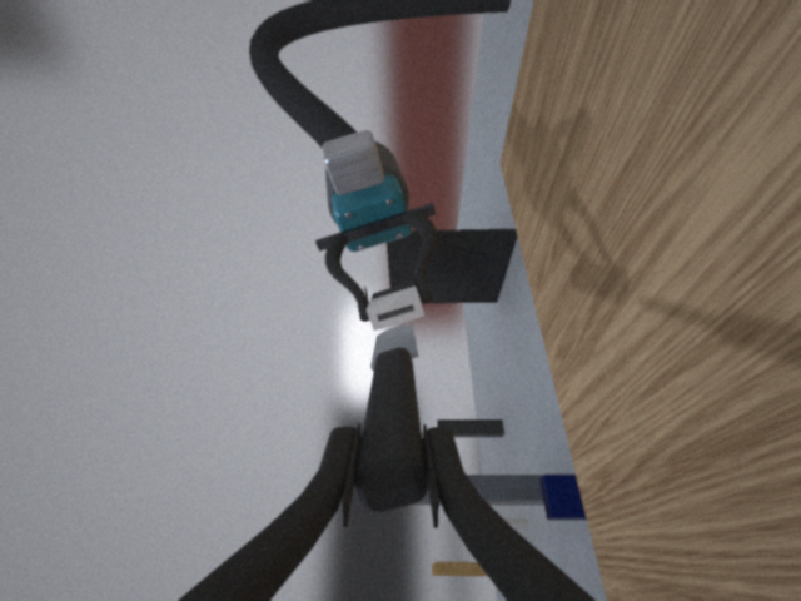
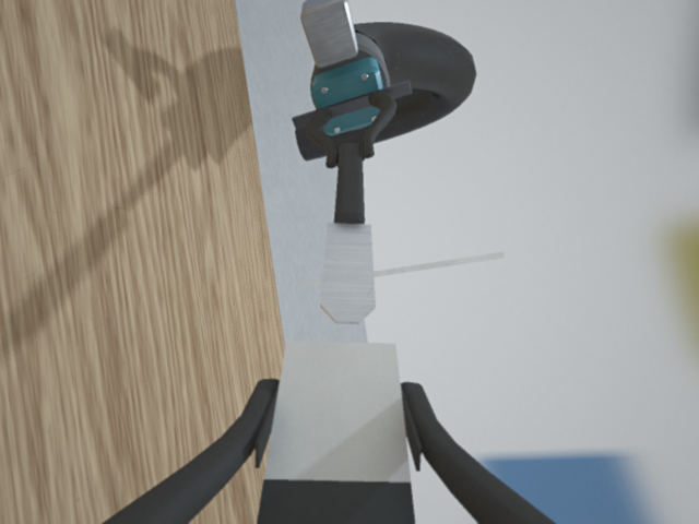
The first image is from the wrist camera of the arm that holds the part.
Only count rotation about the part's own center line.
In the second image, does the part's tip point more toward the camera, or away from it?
Toward

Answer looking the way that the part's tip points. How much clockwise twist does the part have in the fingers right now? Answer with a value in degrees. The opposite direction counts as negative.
-18.2

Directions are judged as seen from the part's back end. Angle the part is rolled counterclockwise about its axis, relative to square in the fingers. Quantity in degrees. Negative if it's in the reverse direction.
+18.2

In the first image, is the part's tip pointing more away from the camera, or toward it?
Away

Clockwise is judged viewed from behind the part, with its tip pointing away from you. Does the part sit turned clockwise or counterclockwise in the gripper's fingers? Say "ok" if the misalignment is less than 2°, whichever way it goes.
Counterclockwise
